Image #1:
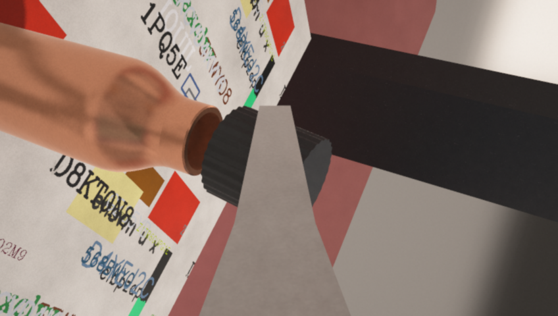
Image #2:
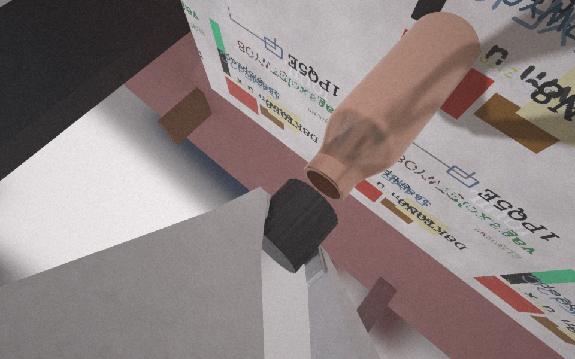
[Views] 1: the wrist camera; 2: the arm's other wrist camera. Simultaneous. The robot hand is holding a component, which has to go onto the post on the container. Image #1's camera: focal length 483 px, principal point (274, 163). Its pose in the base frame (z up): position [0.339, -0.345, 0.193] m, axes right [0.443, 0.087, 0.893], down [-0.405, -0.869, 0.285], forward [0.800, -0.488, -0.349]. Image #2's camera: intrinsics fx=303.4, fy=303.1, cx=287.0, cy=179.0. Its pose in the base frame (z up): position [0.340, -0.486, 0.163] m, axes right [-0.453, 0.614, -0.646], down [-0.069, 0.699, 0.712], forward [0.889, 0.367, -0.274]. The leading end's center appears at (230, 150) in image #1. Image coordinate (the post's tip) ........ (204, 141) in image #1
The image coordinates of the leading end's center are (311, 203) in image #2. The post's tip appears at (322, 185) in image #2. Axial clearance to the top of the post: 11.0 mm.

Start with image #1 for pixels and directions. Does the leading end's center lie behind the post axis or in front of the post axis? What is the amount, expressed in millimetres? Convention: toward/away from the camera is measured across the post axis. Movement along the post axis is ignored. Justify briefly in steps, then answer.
Image #1: leading end at (230, 150), post at (204, 141)
Image #2: leading end at (311, 203), post at (322, 185)
Let g be the gap along the axis, d the offset away from image #1's camera, and s the offset downward in image #1
s ≈ 0.3 mm
In image #1 it looks 8.6 mm out along the axis: 0.87 g + 0.49 d = 8.6
In image #2 it looks 1.5 mm across the axis (right is positive): -0.87 d - 0.5 s = 1.5
Solving: g = 11.0 mm, d = -1.9 mm
Answer: 1.9 mm in front
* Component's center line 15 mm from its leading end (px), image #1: (269, 168)
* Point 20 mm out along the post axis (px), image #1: (257, 158)
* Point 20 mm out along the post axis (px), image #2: (296, 215)
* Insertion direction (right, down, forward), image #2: [0.65, -0.71, 0.27]
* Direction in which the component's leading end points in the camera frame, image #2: [0.67, -0.65, 0.36]
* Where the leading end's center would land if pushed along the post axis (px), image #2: (325, 186)
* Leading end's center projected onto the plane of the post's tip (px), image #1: (201, 141)

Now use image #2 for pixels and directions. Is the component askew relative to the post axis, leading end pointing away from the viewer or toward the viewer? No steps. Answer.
Away

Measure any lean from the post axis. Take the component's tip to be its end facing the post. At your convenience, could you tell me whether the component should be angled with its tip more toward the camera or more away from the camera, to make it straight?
Toward

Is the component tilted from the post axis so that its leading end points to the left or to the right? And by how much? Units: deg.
2 degrees right

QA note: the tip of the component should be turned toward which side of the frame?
Left
